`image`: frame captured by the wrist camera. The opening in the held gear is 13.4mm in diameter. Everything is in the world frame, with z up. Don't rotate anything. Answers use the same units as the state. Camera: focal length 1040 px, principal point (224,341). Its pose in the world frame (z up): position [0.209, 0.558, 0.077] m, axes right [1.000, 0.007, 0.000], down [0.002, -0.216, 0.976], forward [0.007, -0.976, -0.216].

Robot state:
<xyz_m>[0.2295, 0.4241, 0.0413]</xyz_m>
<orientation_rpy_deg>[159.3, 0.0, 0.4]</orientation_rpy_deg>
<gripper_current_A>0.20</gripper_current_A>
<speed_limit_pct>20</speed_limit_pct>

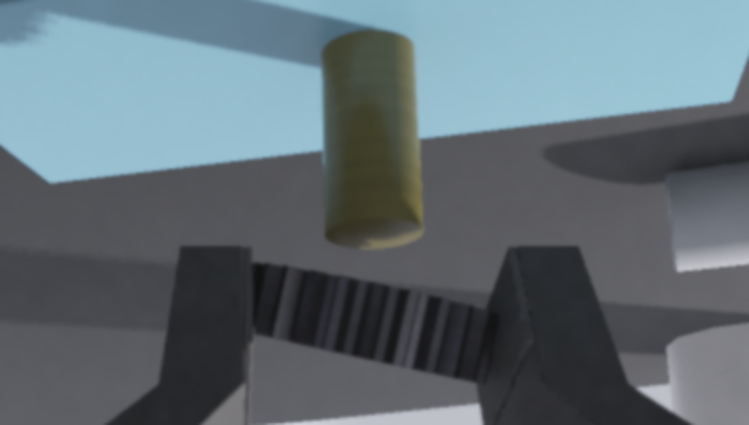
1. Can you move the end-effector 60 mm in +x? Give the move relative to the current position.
[0.0600, 0.0000, 0.0000]
